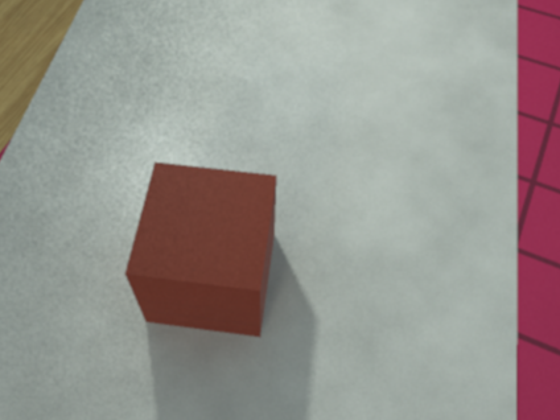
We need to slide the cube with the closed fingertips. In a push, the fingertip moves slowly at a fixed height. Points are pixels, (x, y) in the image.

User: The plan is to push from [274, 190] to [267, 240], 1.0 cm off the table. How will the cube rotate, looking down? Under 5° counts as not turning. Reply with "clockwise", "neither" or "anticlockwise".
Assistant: clockwise
